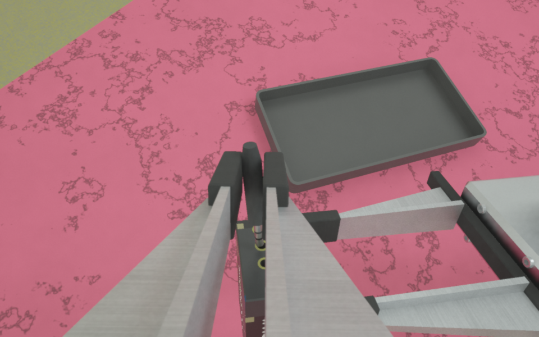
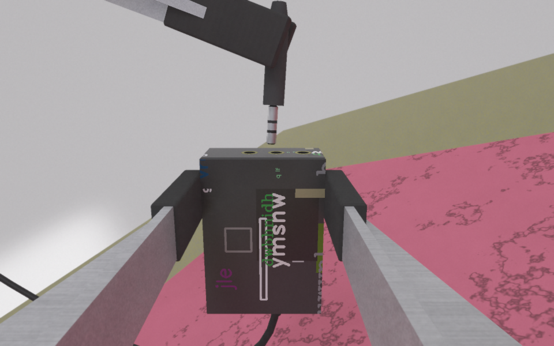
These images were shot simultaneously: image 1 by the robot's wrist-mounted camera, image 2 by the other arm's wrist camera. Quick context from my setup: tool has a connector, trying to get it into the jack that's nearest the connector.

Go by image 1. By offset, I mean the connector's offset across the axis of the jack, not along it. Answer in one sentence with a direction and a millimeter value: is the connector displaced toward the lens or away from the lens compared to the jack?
It is displaced 2.0 mm toward the lens.

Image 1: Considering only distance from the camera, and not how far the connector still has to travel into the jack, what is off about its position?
It is too close to the camera

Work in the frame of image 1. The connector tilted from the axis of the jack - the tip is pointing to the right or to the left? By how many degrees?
5° right

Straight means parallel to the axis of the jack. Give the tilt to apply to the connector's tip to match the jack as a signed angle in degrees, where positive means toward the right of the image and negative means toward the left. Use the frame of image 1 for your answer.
-5°

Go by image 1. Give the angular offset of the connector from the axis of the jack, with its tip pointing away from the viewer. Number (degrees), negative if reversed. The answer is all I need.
-3

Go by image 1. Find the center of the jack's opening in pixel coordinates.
(261, 245)

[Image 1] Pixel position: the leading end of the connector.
(259, 244)

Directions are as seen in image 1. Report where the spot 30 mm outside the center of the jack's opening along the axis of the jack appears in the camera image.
(262, 192)

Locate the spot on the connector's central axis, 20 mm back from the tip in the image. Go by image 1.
(256, 208)

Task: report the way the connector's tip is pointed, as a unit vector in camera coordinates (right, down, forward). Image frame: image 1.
[0.06, 0.82, 0.57]

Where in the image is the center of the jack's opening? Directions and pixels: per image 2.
(276, 152)

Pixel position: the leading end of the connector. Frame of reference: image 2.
(271, 144)

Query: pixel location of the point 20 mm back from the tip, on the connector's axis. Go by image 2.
(274, 88)

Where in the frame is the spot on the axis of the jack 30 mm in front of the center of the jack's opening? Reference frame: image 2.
(276, 67)

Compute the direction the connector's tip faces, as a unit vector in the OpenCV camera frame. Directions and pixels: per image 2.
[-0.06, 0.98, 0.18]

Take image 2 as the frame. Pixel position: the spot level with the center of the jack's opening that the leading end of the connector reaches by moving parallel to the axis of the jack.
(271, 152)

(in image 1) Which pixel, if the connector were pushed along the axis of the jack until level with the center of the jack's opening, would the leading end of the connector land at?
(259, 249)

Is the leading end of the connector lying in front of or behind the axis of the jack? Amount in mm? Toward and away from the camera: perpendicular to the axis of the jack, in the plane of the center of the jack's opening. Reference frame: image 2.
1.2 mm behind
